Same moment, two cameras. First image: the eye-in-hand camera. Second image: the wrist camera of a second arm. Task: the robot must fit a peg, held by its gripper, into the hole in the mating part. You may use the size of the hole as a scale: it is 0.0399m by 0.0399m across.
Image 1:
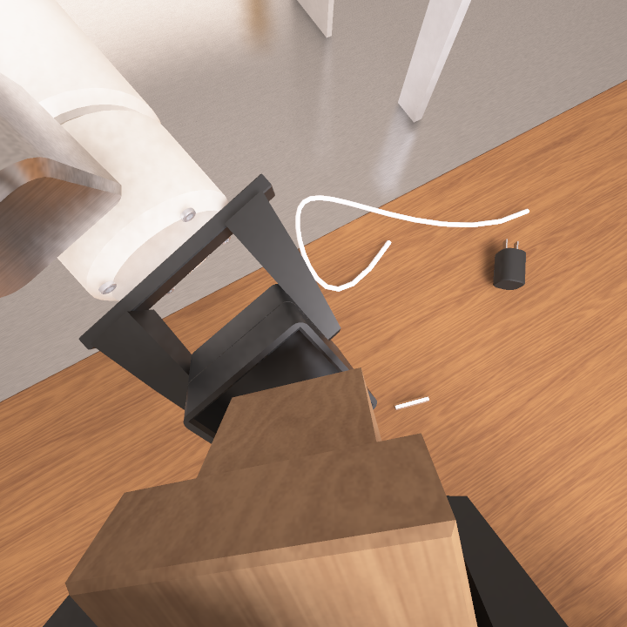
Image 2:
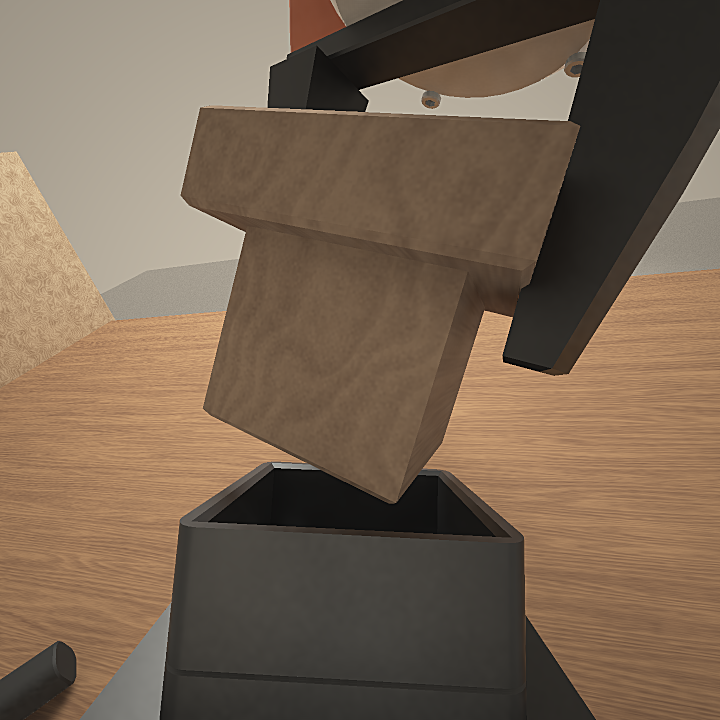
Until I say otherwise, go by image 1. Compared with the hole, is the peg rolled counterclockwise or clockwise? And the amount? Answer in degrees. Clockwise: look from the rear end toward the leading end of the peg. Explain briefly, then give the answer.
Across its leading end, its midline runs from [258, 443] to [372, 420]
Matched to the hole, that would run from [269, 458] to [363, 403]
So it's rolled about 21° clockwise
Final answer: clockwise, 21°
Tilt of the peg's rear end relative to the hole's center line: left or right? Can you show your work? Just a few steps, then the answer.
Leading end at [314, 432]
30 mm back along its center line: [309, 542]
If it were straight, that would be at [356, 538]
The difference has a component of 45.6 px left
At about 5.07 px/mm, that's 45.6 / 5.07 = 9.0 mm
Its rear end leans asin(9.0 / 30) = 17° that way, so its leading end points right
Final answer: left
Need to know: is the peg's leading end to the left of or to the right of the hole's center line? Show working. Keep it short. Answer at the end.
Leading end at [314, 432], hole at [289, 412]
Gap along the axis ≈ 9.8 mm
Pushed straight in, it lands at [305, 410]
Its miss has a component of 15.6 px right
Scale that way ≈ 3.21 px/mm
Offset = 15.6 / 3.21 = 4.9 mm
Final answer: right
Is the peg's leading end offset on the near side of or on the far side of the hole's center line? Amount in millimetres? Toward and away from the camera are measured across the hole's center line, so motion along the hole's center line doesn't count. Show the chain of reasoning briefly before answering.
Image 1: leading end at [314, 432], hole at [289, 412]
Image 2: leading end at [337, 432], hole at [354, 488]
Let g be the gap along the axis, d the offset away from image 1's camera, and s the offset to the right in image 1
s ≈ 4.9 mm
In image 1 it looks 7.6 mm out along the axis: 0.67 g + 0.74 d - 0.03 s = 7.6
In image 2 it looks 10.3 mm out along the axis: 0.97 g + 0.22 d + 0.1 s = 10.3
Solving: g = 9.7 mm, d = 1.7 mm
Final answer: far side, 1.7 mm
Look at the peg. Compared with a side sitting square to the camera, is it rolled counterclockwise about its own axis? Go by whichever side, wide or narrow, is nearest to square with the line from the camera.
yes
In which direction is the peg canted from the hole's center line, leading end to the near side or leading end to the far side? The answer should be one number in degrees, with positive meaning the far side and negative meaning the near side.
7
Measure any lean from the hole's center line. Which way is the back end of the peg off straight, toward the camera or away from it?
Toward the camera, by 7°.
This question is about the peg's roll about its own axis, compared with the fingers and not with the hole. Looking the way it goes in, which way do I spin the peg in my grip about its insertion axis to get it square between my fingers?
Clockwise
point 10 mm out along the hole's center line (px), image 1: [297, 435]
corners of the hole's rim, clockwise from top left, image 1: [193, 421], [299, 331], [369, 404], [281, 479]
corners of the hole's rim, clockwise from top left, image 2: [202, 519], [274, 463], [438, 471], [501, 534]
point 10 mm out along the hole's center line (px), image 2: [356, 434]
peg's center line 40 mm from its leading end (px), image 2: [393, 236]
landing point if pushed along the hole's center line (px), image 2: [335, 483]
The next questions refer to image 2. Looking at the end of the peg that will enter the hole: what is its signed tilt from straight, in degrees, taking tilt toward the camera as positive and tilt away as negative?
-13°
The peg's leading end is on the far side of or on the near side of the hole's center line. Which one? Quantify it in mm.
far side, 3.5 mm
